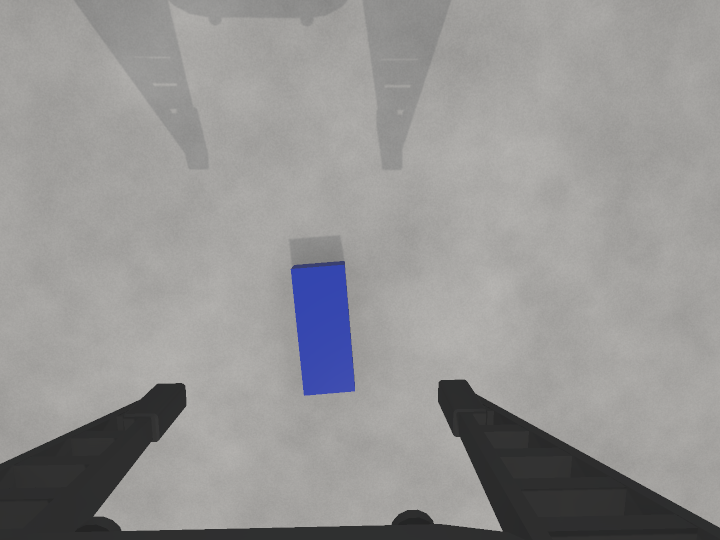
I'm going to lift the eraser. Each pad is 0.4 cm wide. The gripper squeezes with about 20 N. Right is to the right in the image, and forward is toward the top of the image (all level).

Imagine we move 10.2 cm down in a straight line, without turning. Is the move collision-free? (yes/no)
no
